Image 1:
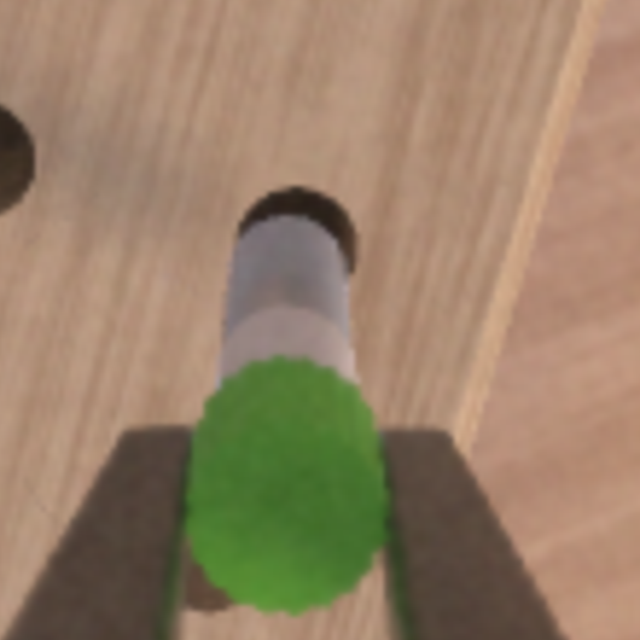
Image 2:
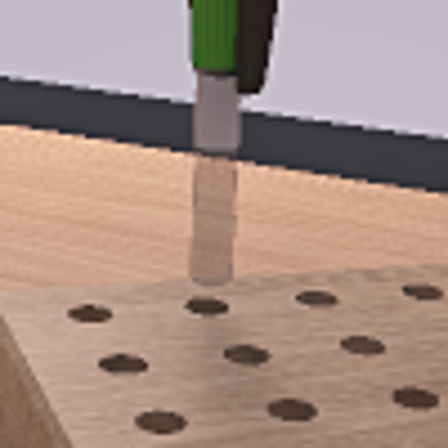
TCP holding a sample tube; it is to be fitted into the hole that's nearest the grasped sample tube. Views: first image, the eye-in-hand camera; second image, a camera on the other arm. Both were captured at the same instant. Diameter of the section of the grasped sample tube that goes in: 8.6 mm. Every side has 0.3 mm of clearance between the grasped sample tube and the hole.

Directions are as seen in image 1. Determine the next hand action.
Shift the sample tube 1 mm to the right. Then push it straight in.
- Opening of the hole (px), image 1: (296, 247)
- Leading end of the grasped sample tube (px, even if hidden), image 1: (286, 271)
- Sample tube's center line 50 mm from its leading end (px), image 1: (286, 476)
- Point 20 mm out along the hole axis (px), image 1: (297, 319)
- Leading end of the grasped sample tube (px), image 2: (211, 279)
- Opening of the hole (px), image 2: (206, 306)
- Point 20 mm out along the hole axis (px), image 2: (212, 213)
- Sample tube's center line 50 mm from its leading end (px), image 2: (221, 30)
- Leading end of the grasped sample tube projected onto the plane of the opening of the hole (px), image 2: (209, 307)
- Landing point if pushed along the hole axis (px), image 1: (286, 250)
